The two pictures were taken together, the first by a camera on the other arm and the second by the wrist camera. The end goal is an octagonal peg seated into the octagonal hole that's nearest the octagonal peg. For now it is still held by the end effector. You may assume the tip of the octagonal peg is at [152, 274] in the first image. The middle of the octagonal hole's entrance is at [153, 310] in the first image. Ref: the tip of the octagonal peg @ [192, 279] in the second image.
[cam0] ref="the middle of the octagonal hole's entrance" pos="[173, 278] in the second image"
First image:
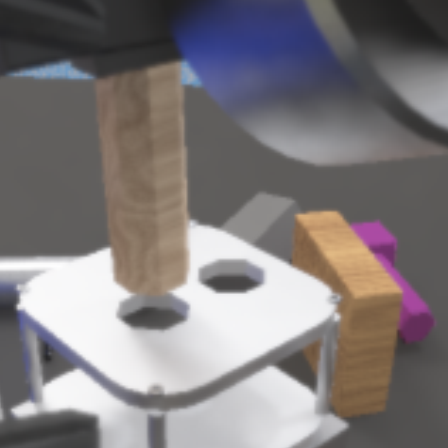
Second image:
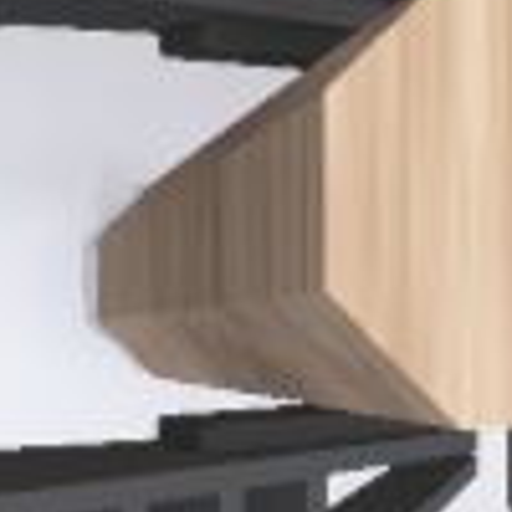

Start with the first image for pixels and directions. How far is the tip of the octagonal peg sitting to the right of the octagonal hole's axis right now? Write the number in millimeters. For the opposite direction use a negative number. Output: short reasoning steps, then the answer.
Tip at [152, 274], octagonal hole at [153, 310]
Gap along the axis ≈ 12.3 mm
Pushed straight in, it lands at [153, 310]
Its miss has a component of 0.0 px right
Scale that way ≈ 3.39 px/mm
Offset = 0.0 / 3.39 = 0.0 mm
So: 0.0

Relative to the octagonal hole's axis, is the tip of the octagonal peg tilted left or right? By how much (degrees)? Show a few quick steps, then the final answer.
Tip at [152, 274]
50 mm back along its center line: [141, 113]
If it were straight, that would be at [146, 110]
The difference has a component of 5.4 px left
At about 3.84 px/mm, that's 5.4 / 3.84 = 1.4 mm
Its rear end leans asin(1.4 / 50) = 2° that way, so its tip points right
So: 2° right

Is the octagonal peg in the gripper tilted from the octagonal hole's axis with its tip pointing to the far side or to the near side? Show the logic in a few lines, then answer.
If it were straight, the octagonal peg would be seen about 60° from end-on
It's seen about 57° from end-on
Its rear end leans 60 - 57 = 3° to the near side, so its tip points to the far side
So: far side

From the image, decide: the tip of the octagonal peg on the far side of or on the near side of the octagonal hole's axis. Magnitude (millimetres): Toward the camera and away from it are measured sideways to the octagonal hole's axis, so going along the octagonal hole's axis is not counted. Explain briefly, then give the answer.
Tip at [152, 274], octagonal hole at [153, 310]
Gap along the axis ≈ 12.3 mm
Pushed straight in, it lands at [153, 310]
Its miss has a component of 0.0 px to the far side
Scale that way ≈ 1.81 px/mm
Offset = 0.0 / 1.81 = 0.0 mm
So: 0.0 mm
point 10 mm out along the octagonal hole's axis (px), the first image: [152, 281]
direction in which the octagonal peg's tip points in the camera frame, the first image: [0.08, 0.84, 0.53]
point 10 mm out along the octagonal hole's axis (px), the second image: [188, 279]
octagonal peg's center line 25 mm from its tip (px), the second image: [235, 269]
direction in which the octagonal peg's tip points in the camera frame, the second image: [-0.36, 0.02, 0.93]
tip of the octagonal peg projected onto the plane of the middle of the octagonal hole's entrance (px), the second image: [173, 278]
